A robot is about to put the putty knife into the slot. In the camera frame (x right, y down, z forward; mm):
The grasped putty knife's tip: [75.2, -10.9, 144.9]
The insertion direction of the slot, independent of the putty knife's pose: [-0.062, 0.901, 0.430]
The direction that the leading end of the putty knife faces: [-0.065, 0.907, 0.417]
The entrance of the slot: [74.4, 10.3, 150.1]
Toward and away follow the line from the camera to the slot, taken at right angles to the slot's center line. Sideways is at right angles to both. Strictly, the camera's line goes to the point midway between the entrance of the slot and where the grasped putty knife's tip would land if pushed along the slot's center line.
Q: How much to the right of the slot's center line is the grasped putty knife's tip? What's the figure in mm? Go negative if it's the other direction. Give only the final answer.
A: -3
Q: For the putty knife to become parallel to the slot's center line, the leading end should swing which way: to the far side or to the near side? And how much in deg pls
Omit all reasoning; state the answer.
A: far side, 1°
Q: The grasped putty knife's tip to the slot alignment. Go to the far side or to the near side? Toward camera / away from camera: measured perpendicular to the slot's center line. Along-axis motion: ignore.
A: near side
